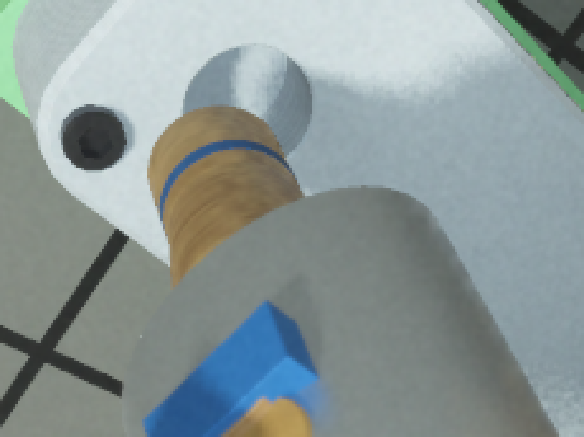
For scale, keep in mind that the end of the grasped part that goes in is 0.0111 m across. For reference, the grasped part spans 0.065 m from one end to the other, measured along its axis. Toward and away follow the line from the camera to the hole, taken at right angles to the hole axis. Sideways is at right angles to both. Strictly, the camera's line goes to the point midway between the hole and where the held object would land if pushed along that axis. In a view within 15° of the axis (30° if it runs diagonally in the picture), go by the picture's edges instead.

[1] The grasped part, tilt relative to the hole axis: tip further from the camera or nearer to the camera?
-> nearer
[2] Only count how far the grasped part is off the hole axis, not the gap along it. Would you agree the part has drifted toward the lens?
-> Yes
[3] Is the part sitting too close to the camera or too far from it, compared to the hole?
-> Too close
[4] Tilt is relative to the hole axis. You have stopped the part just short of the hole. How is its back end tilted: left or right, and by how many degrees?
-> Left, 2.5°
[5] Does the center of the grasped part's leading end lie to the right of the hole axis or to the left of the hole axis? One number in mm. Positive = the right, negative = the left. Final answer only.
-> -4.7
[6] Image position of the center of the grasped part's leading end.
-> (214, 165)
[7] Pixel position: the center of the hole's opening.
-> (249, 111)
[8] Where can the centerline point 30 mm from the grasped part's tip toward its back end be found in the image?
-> (301, 385)
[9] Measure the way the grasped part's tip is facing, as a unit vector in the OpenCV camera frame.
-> [-0.28, -0.68, 0.67]
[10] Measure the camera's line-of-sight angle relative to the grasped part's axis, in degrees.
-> 31.2°
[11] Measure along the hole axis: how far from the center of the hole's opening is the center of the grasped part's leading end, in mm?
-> 10.1 mm
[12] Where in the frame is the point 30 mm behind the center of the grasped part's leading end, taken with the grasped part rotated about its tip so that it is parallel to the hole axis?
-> (311, 362)
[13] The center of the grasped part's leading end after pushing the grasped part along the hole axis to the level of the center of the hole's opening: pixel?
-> (188, 113)
